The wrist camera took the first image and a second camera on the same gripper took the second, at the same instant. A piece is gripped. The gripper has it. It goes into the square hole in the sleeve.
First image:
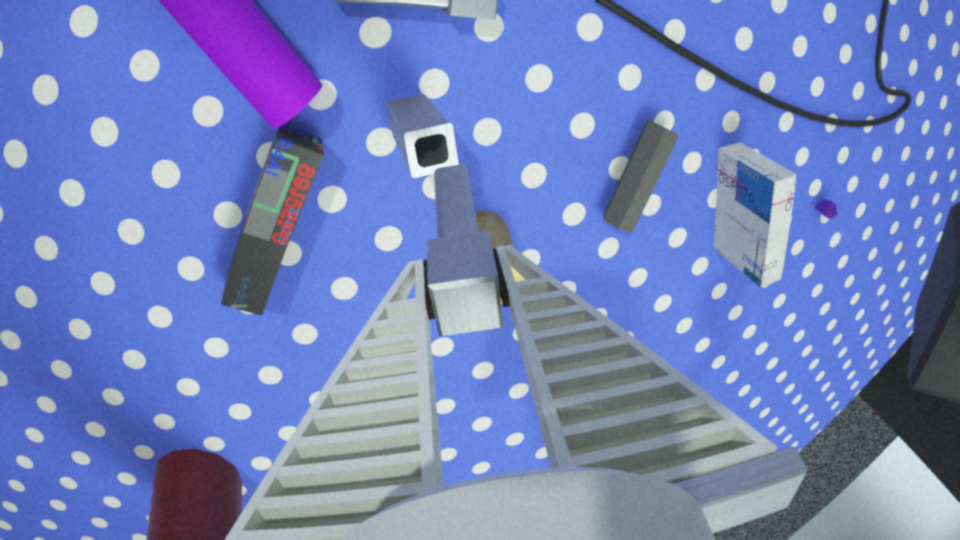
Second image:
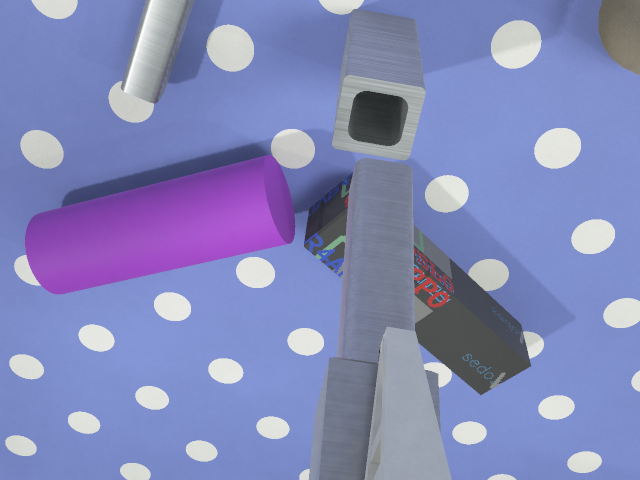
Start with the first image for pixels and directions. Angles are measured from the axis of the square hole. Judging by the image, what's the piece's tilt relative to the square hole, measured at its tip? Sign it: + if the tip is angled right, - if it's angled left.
11°
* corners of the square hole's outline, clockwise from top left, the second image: [355, 88], [410, 98], [398, 148], [345, 139]
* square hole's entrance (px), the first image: [431, 150]
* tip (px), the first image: [451, 180]
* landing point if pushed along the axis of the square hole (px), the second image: [380, 118]
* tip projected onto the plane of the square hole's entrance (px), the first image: [432, 151]

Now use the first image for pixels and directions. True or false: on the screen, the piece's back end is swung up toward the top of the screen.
False

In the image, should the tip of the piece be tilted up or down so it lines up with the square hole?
down
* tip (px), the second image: [380, 182]
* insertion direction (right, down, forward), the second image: [0.06, -0.57, 0.82]
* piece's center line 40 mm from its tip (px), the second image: [374, 347]
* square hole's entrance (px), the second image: [377, 119]
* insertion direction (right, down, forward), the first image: [-0.29, -0.52, 0.81]
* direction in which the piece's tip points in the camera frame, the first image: [-0.10, -0.57, 0.81]
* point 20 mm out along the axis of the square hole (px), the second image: [377, 159]

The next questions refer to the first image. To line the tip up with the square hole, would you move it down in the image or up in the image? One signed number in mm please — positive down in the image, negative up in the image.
-0.5
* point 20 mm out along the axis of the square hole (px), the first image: [443, 168]

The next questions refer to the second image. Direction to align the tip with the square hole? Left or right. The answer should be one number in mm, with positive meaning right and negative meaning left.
-0.6
